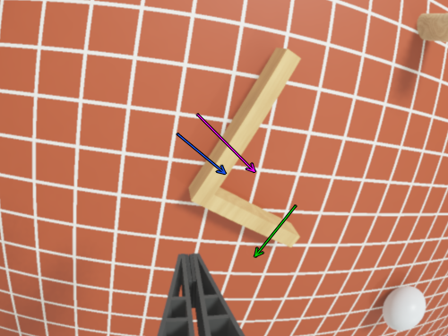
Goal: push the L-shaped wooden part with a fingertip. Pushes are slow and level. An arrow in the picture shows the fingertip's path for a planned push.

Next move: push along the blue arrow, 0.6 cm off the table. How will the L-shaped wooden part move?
It slides, and turns counterclockwise by about 15° (seen from above).
